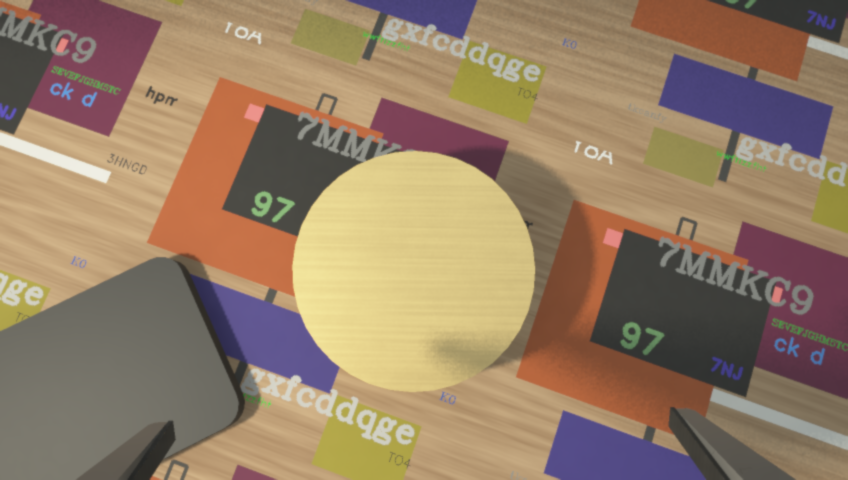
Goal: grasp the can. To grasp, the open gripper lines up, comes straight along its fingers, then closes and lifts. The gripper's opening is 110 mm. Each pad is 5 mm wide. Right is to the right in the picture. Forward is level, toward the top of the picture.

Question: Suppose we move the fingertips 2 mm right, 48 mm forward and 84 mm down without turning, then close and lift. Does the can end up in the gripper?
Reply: Yes

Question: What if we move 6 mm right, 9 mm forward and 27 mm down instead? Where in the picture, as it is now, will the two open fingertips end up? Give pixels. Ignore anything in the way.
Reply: [240, 380] and [650, 369]
